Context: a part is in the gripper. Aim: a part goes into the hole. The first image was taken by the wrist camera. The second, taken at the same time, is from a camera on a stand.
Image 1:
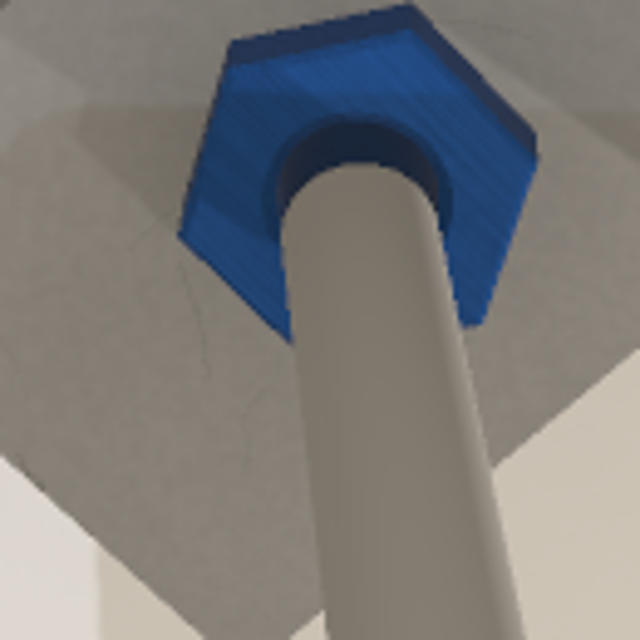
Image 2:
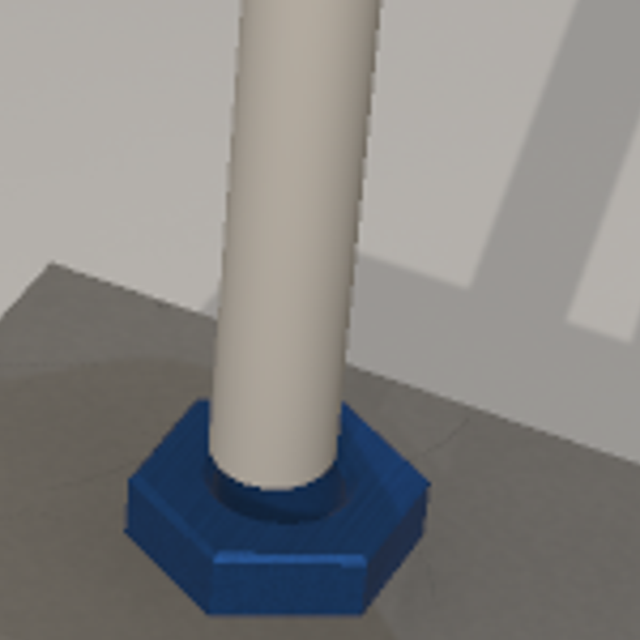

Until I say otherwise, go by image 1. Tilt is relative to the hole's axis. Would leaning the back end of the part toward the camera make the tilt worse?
No
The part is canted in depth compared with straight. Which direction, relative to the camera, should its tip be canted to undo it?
Away from the camera
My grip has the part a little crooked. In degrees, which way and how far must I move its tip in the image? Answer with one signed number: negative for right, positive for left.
-4°
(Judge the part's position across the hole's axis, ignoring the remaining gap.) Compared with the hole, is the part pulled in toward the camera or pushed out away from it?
Pushed out
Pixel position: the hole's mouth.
[357, 202]
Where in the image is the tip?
[360, 236]
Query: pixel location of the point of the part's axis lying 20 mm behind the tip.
[392, 436]
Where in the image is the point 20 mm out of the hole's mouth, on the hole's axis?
[354, 374]
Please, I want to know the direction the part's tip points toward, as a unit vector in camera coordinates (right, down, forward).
[-0.14, -0.52, 0.84]
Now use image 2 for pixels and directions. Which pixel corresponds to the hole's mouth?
[280, 475]
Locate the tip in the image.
[272, 444]
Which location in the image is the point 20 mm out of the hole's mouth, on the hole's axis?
[310, 191]
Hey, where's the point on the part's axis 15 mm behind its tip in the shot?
[289, 246]
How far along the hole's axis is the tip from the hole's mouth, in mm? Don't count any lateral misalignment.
2.5 mm
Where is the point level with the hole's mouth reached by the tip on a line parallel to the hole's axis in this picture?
[269, 478]
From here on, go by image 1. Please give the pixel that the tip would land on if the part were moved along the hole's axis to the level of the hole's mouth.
[360, 217]
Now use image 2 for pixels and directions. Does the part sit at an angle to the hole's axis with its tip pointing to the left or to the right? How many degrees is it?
1° right
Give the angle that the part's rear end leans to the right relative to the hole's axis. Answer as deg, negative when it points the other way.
-1
